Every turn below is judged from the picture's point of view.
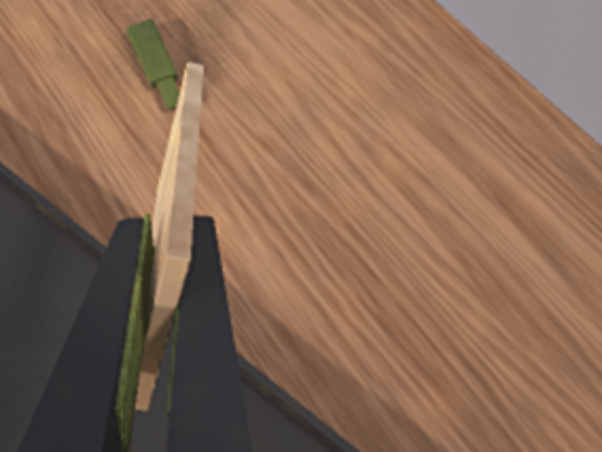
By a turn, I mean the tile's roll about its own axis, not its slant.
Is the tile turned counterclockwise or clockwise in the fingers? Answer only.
Clockwise
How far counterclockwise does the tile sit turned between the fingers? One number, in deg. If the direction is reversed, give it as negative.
-16
